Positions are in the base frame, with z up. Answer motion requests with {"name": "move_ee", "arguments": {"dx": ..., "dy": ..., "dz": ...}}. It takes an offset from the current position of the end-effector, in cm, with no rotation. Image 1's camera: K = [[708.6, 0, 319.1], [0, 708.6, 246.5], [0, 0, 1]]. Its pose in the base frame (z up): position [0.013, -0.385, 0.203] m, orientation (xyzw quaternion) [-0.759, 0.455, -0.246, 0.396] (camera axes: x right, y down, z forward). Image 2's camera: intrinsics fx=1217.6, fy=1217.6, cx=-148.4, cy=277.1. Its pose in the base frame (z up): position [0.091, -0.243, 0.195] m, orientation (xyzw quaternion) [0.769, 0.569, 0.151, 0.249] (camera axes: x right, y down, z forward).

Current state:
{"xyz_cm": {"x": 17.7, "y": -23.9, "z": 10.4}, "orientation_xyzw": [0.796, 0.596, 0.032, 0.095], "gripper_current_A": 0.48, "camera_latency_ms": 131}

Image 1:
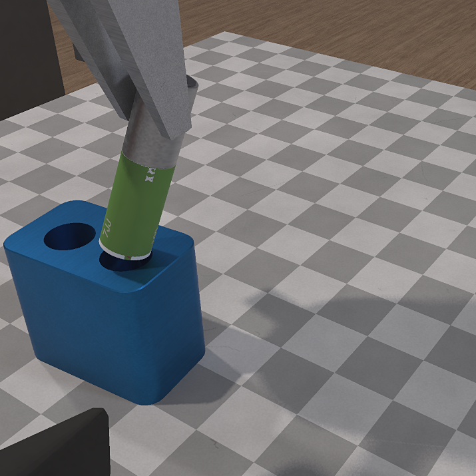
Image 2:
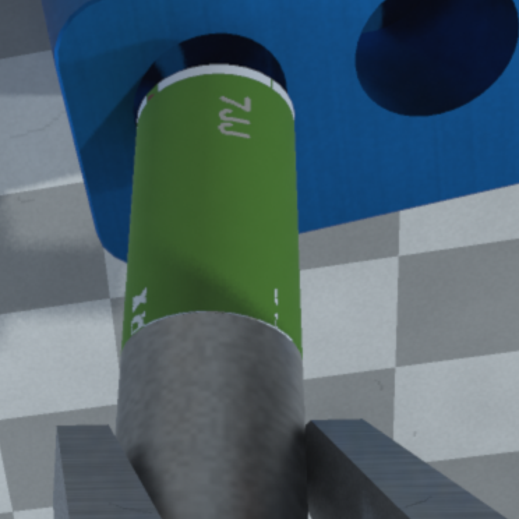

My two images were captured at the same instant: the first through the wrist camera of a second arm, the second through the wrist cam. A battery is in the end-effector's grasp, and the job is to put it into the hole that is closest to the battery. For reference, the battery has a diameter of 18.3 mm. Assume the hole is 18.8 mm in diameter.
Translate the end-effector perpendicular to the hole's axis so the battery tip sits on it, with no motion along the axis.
{"name": "move_ee", "arguments": {"dx": 0.0, "dy": 0.0, "dz": 0.0}}

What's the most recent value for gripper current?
0.48 A

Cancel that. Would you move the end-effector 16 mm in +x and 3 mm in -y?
{"name": "move_ee", "arguments": {"dx": 1.6, "dy": -0.3, "dz": 0.0}}
